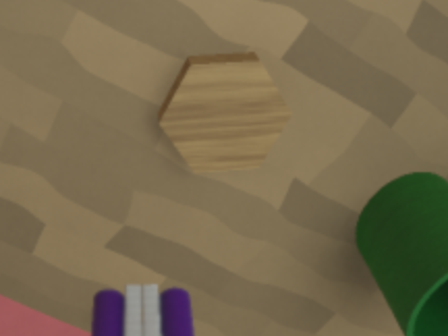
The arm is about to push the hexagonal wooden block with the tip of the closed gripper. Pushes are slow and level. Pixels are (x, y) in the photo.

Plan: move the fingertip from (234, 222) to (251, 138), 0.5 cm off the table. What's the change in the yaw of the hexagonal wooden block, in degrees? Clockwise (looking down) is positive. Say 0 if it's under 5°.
-14
